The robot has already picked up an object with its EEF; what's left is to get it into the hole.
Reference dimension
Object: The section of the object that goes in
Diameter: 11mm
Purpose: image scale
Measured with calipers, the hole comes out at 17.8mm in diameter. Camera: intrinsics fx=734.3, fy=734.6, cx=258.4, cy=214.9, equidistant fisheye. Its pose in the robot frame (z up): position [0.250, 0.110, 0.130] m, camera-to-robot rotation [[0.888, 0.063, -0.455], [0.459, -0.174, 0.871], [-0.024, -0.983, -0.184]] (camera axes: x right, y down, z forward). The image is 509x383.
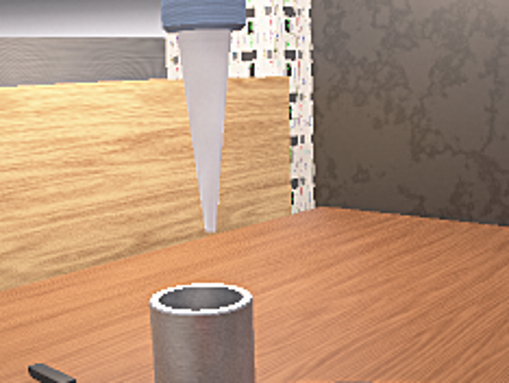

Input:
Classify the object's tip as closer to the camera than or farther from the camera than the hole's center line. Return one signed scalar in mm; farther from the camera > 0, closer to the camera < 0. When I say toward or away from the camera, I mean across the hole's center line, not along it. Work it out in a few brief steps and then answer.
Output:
Tip at (210, 230), hole at (200, 297)
Gap along the axis ≈ 14.3 mm
Pushed straight in, it lands at (213, 297)
Its miss has a component of 0.9 px closer to the camera
Scale that way ≈ 1.39 px/mm
Offset = 0.9 / 1.39 = 0.6 mm
Answer: -0.6

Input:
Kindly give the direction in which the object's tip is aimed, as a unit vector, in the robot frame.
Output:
[0.00, 0.00, -1.00]

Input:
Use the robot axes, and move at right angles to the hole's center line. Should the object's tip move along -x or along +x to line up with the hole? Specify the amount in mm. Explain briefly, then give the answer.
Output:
Move right ≈ -2.6 mm, along [0.85, 0.53, 0.00]
Move farther from the camera ≈ 0.7 mm, along [-0.53, 0.85, 0.00]
x: -2.6 × 0.85 + 0.7 × -0.53 = -2.6 mm
Answer: -x, 2.6 mm

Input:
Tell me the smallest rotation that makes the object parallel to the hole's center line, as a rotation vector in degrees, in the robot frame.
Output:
[0, 0, 0]

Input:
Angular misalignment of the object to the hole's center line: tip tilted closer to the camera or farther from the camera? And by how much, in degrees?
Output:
0°

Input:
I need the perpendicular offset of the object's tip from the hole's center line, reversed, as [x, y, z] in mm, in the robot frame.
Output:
[-2.5, -0.8, 0.0]
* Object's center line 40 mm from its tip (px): (204, 32)
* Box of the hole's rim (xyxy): [158, 285, 243, 310]
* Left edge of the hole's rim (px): (158, 299)
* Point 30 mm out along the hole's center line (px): (195, 154)
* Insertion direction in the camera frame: [0.02, 0.98, 0.18]
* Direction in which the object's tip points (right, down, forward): [0.02, 0.98, 0.18]
